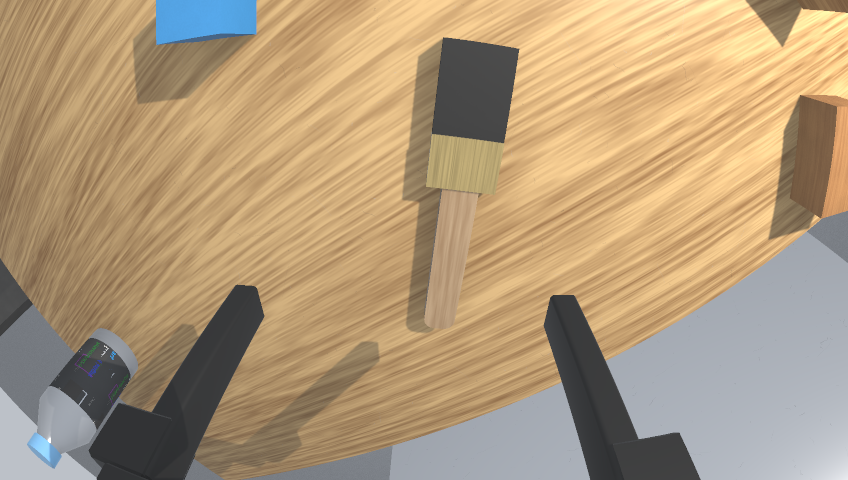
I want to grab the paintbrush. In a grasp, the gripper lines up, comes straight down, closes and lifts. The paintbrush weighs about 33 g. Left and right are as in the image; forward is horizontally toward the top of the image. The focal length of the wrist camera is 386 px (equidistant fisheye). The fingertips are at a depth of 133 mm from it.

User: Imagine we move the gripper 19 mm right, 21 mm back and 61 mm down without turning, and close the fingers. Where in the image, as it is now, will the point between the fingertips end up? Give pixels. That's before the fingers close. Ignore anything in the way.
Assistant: (447, 267)

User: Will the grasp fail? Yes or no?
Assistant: Yes

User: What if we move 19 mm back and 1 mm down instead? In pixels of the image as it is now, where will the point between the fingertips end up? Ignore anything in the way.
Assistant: (402, 347)

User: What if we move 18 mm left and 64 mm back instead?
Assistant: (367, 414)
